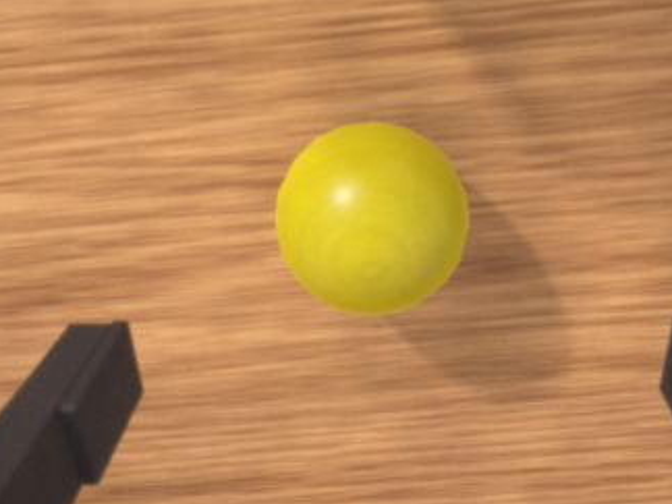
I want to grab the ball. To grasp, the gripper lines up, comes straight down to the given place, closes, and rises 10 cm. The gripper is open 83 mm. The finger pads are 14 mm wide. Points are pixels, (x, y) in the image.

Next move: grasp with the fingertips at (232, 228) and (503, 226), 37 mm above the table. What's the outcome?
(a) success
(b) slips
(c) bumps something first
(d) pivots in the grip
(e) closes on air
a
